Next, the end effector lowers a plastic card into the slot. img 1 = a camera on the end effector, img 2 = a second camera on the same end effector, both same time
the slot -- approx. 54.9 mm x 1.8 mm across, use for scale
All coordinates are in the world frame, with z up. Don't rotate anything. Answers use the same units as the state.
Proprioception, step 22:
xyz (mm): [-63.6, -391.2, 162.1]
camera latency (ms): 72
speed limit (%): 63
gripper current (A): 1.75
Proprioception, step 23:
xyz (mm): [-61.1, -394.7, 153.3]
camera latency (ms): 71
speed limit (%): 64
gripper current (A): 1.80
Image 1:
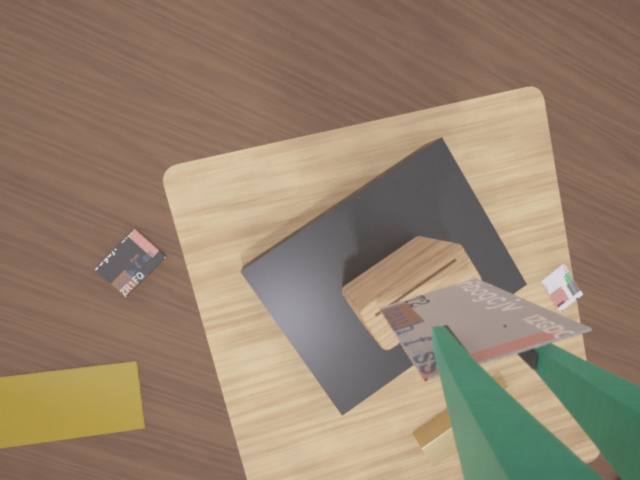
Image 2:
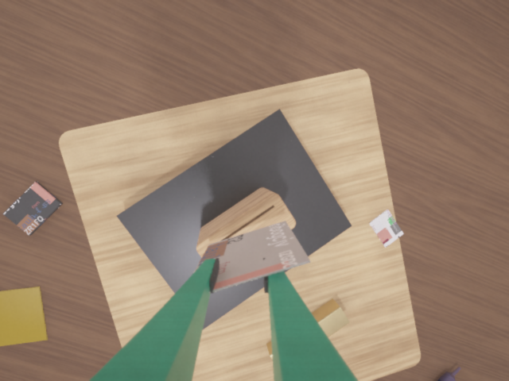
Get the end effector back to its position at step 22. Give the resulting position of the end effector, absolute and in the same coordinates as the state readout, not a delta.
[-63.6, -391.2, 162.1]
